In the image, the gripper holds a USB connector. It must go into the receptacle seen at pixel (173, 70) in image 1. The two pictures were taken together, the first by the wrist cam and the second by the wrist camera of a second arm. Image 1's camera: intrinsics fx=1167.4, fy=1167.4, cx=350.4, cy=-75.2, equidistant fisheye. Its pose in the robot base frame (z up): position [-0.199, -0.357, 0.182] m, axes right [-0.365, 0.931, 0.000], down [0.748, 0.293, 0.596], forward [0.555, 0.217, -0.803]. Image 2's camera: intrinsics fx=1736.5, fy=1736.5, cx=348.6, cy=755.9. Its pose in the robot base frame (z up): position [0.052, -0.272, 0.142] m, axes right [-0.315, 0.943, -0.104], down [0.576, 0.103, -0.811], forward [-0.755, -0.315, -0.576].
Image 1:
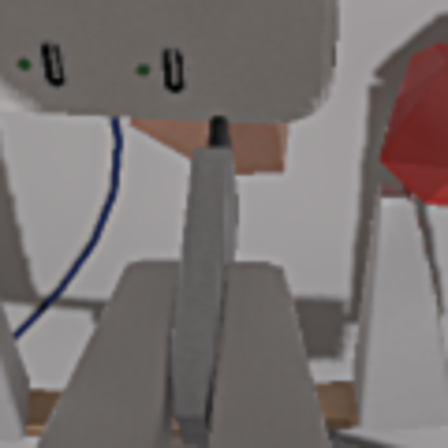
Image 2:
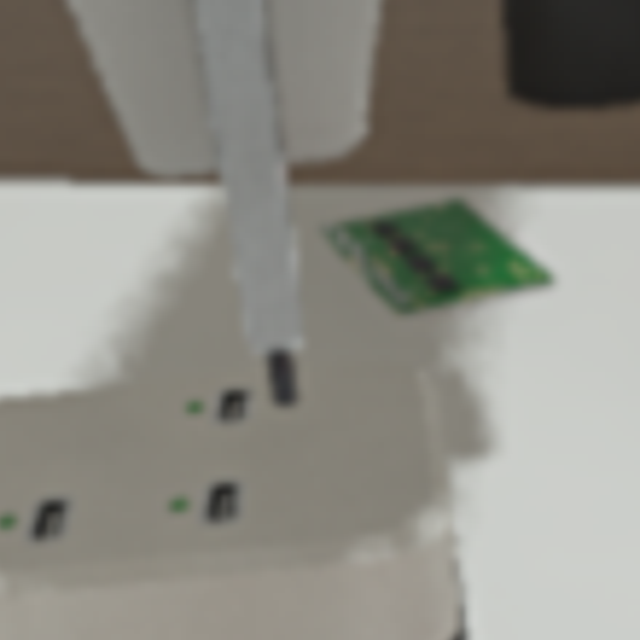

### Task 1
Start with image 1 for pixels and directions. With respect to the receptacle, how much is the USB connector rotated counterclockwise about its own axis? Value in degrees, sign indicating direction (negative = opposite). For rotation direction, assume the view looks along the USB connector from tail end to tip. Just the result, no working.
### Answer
2
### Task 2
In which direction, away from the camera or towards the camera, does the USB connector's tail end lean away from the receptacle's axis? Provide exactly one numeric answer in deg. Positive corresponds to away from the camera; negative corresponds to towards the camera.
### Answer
5
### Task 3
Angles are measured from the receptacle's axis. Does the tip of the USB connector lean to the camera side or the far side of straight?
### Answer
It leans to the camera side, by 5°.
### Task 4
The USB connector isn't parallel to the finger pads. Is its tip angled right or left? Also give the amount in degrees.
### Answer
0°
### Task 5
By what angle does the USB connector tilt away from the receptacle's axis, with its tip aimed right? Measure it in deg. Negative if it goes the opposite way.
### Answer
-1
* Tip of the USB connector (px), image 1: [221, 133]
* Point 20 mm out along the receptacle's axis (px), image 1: [155, 179]
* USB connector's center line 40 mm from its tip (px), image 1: [195, 411]
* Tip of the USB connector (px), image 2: [284, 387]
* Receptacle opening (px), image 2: [222, 502]
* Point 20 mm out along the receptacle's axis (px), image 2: [190, 305]
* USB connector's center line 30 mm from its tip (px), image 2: [238, 61]
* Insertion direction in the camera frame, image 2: [0.10, 0.81, 0.58]
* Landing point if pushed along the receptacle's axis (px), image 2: [299, 495]
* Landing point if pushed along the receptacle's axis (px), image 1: [227, 74]
